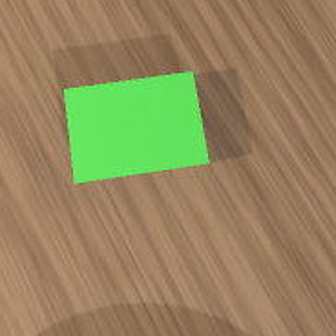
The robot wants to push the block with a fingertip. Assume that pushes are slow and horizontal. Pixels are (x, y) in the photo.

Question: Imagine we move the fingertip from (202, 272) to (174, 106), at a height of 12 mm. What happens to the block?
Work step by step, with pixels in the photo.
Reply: In the photo, it goes mostly up.
The center of mass is at (134, 128).
The push's line passes right of the center of mass.
Pushing up, right of the center of mass, turns it counterclockwise.
Answer: It slides, and turns counterclockwise by about 45° (seen from above).
